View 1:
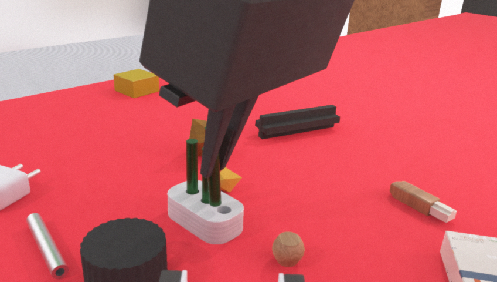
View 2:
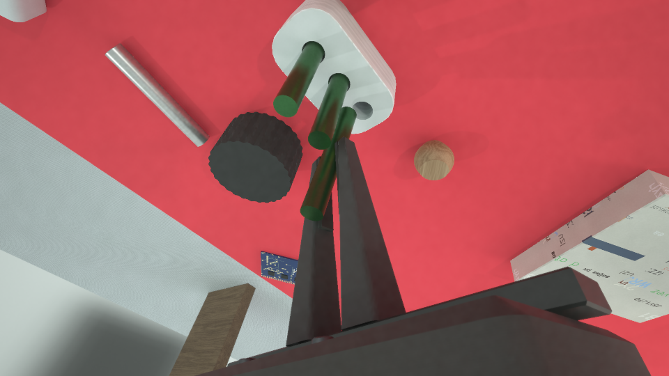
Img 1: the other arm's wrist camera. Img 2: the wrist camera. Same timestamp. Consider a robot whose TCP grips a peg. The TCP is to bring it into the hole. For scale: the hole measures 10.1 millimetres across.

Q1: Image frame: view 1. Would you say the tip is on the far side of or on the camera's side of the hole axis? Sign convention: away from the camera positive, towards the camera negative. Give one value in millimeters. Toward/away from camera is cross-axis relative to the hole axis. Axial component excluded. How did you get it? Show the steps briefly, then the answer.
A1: View 1: tip at (215, 203), hole at (224, 209)
View 2: tip at (347, 114), hole at (362, 110)
Let g be the gap along the axis, d the offset away from view 1's camera, and s the offset to the right in view 1
s ≈ -6.2 mm
In view 1 it looks 4.4 mm out along the axis: 0.84 g + 0.55 d + 0.01 s = 4.4
In view 2 it looks 2.9 mm out along the axis: 0.55 g - 0.83 d - 0.06 s = 2.9
Solving: g = 5.1 mm, d = 0.3 mm
So: 0.3

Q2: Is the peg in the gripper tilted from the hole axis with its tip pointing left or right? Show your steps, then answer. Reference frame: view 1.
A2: Tip at (215, 203)
20 mm back along its center line: (214, 178)
If it were straight, that would be at (215, 178)
The difference has a component of 1.7 px left
At about 1.48 px/mm, that's 1.7 / 1.48 = 1.1 mm
Its rear end leans asin(1.1 / 20) = 3° that way, so its tip points right
So: Right

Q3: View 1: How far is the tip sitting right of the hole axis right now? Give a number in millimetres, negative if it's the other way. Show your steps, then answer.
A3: Tip at (215, 203), hole at (224, 209)
Gap along the axis ≈ 5.1 mm
Pushed straight in, it lands at (215, 209)
Its miss has a component of 8.9 px left
Scale that way ≈ 1.43 px/mm
Offset = 8.9 / 1.43 = 6.2 mm
So: -6.2
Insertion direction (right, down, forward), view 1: [-0.04, 0.91, 0.42]
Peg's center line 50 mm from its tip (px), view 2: (318, 195)
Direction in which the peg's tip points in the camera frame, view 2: [0.24, -0.74, 0.63]
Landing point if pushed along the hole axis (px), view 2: (349, 108)

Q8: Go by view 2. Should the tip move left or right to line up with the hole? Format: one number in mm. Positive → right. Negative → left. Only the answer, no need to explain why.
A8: 6.2

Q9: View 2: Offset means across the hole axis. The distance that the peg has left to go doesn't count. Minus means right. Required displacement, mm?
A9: -6.2 mm
